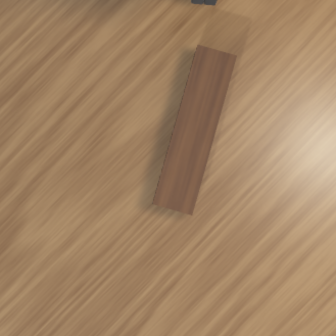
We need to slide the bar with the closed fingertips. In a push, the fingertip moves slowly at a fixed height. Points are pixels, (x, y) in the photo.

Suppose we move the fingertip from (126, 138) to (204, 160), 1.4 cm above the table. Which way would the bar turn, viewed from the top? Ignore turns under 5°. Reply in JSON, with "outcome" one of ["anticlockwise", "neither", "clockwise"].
{"outcome": "anticlockwise"}
